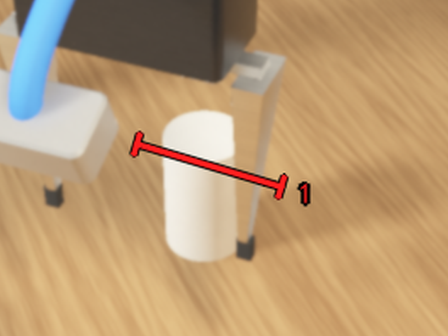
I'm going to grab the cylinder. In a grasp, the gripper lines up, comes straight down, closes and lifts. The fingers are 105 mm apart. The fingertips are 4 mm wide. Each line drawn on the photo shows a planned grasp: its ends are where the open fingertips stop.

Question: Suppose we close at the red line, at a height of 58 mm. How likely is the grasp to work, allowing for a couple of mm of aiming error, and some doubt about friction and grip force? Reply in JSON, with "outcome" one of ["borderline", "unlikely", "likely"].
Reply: {"outcome": "likely"}
